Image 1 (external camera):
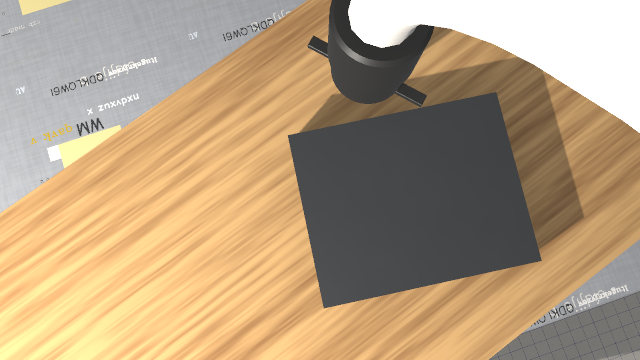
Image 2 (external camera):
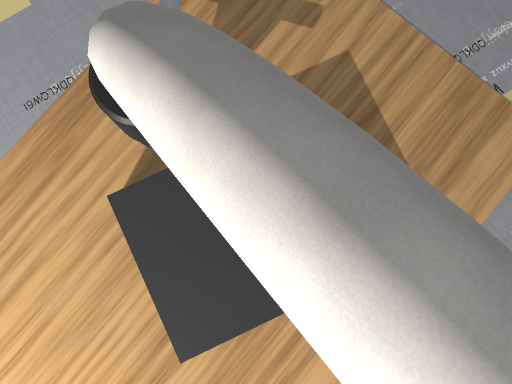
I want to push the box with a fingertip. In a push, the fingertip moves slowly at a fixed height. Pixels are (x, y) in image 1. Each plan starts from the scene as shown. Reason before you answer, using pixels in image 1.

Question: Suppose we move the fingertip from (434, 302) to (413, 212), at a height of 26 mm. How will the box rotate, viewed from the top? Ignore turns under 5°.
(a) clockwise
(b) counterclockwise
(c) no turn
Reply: Center of mass: (409, 198)
Looking along the push, its line passes 1 mm left of the center of mass.
That leaves almost no lever to turn it.
Answer: c

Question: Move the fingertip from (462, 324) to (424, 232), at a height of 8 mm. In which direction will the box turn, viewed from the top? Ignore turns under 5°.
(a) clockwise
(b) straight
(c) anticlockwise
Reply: Center of mass: (409, 198)
Looking along the push, its line passes 3 mm right of the center of mass.
That leaves almost no lever to turn it.
Answer: b

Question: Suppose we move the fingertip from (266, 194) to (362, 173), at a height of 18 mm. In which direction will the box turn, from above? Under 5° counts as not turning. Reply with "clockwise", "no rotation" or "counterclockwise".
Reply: Center of mass: (409, 198)
Looking along the push, its line passes 31 mm left of the center of mass.
Pushing on the left turns it clockwise.
Answer: clockwise

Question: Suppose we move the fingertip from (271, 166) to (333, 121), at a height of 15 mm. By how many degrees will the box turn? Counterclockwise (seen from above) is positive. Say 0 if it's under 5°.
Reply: Center of mass: (409, 198)
Looking along the push, its line passes 100 mm left of the center of mass.
Pushing on the left turns it clockwise.
Answer: -21

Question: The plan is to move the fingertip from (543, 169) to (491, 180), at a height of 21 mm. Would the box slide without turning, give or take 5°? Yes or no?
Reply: Center of mass: (409, 198)
The line of the push goes through the center of mass.
That leaves almost no lever to turn it.
Answer: Yes

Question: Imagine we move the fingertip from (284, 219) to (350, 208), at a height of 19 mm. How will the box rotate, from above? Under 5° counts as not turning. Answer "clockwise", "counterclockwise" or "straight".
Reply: Center of mass: (409, 198)
The line of the push goes through the center of mass.
That leaves almost no lever to turn it.
Answer: straight
